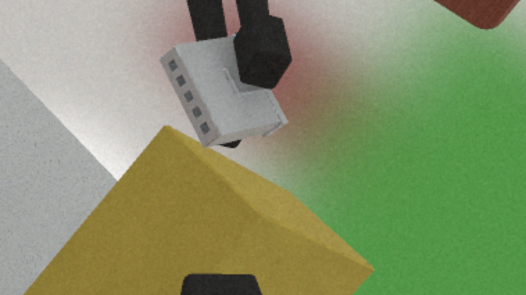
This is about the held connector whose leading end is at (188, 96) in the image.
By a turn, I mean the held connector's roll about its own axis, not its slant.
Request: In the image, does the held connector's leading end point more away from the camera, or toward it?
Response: Toward
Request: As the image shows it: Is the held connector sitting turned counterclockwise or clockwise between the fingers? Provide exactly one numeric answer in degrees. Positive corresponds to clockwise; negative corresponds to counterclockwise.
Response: 16
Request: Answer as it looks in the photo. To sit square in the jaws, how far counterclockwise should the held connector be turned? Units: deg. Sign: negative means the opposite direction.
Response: 16
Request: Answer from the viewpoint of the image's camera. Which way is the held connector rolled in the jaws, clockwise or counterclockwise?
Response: Clockwise
